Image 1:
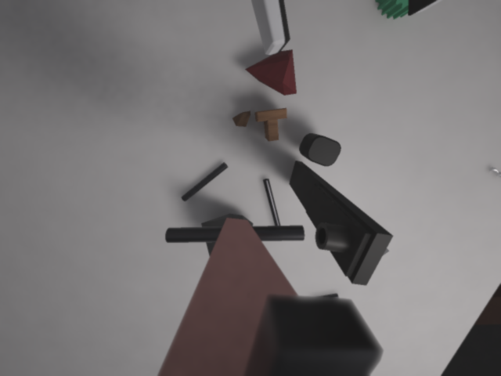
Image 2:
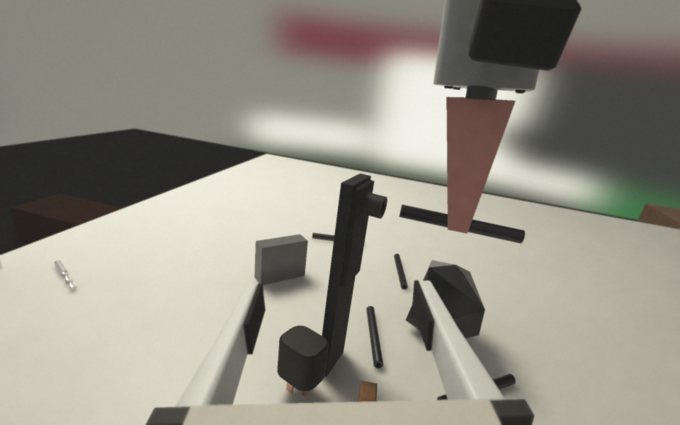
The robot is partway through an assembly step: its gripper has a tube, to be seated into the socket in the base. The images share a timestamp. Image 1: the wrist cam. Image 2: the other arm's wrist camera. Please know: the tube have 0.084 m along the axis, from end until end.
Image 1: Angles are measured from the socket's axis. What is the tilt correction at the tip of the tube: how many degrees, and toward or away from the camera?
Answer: 8° away from the camera
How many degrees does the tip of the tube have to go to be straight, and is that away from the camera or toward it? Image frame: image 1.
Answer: 8°, away from the camera
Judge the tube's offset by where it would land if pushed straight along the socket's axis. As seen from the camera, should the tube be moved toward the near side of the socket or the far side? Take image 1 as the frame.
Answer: far
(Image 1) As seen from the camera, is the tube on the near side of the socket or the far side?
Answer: near
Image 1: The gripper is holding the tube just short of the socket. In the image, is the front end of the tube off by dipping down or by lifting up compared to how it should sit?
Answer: up
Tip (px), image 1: (302, 232)
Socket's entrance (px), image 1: (321, 235)
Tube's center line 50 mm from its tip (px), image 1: (222, 234)
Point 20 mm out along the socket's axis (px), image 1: (290, 231)
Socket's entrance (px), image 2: (383, 207)
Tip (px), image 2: (400, 210)
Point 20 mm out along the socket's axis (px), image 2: (409, 214)
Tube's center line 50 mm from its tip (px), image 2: (471, 226)
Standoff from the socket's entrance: 13 mm
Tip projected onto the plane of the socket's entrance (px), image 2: (383, 206)
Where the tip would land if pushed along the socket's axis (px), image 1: (322, 235)
